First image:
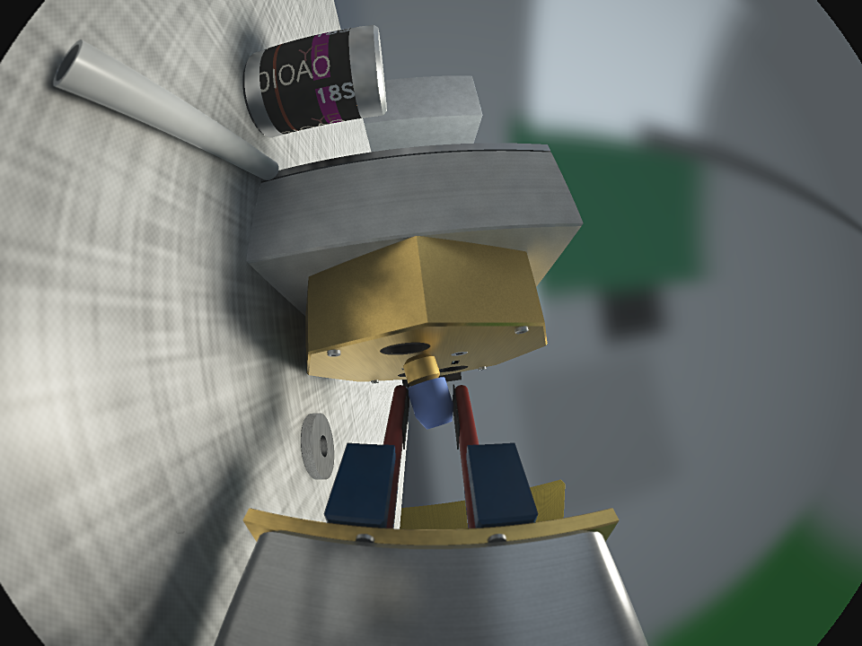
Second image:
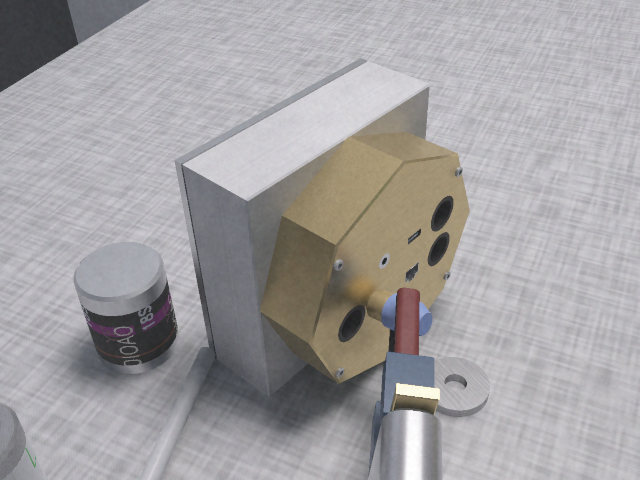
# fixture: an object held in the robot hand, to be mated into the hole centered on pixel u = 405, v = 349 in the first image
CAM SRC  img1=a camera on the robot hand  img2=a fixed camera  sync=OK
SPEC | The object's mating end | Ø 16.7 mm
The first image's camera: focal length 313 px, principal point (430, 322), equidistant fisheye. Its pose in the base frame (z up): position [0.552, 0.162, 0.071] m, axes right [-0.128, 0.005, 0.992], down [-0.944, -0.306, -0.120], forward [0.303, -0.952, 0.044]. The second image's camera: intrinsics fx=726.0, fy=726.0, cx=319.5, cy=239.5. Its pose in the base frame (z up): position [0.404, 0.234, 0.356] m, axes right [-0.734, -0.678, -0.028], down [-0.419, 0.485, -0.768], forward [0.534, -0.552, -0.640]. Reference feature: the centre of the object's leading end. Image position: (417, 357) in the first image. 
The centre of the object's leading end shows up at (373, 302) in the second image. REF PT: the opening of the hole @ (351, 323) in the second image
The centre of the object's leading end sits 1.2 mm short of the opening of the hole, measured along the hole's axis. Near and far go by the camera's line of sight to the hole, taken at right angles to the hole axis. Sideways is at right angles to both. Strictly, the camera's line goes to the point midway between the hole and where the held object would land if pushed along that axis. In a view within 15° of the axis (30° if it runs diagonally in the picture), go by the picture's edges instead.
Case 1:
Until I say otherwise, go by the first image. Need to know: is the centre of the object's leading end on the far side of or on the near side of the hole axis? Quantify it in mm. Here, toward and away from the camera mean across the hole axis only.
far side, 16.7 mm
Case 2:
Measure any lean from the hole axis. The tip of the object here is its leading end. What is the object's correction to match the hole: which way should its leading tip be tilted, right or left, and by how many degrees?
Right, 10.4 degrees
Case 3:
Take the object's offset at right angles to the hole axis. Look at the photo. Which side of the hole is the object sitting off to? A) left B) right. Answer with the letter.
B
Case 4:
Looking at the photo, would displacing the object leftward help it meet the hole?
Yes
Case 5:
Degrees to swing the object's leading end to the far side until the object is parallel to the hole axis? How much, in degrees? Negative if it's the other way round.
-0.8
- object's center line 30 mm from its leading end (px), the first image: (435, 414)
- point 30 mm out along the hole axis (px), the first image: (413, 415)
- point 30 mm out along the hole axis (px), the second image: (395, 350)
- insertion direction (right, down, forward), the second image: [-0.74, -0.41, 0.53]
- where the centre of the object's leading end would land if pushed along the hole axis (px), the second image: (371, 301)
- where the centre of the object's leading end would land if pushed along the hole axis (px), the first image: (417, 355)
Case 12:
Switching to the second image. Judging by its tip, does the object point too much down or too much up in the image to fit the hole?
down
